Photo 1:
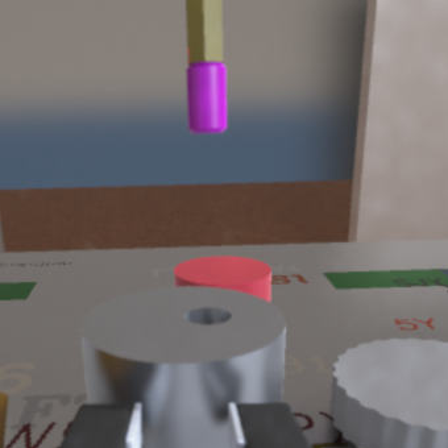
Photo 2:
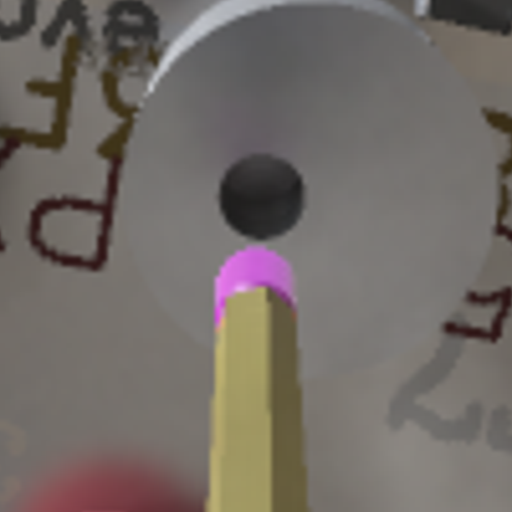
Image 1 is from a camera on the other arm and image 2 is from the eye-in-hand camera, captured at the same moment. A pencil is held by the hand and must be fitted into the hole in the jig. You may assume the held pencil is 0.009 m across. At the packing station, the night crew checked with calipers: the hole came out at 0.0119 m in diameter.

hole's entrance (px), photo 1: (208, 315)
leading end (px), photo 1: (207, 133)
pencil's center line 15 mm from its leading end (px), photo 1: (205, 63)
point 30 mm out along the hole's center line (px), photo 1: (207, 198)
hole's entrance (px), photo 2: (262, 197)
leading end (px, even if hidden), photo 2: (256, 283)
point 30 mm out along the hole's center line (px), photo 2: (263, 237)
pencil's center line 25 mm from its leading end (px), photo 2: (256, 352)
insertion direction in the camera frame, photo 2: [-0.01, -0.30, 0.96]
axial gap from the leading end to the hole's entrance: 44.8 mm
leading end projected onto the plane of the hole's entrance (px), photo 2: (255, 215)
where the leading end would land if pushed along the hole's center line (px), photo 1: (209, 311)

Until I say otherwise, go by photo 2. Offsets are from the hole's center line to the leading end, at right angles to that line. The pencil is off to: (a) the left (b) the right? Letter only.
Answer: a

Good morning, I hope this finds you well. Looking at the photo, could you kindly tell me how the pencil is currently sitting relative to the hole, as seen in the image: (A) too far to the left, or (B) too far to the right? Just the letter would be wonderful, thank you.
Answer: A

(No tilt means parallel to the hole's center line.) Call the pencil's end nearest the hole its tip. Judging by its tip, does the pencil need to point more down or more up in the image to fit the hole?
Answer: down

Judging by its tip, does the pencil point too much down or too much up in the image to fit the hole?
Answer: up

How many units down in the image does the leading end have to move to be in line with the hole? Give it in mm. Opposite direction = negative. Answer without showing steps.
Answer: -2.6

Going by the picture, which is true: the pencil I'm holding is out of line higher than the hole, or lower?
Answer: lower

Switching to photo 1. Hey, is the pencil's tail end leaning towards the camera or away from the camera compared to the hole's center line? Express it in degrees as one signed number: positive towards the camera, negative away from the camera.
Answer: -5

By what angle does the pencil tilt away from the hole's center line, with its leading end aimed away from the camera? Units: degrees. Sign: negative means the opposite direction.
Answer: -5
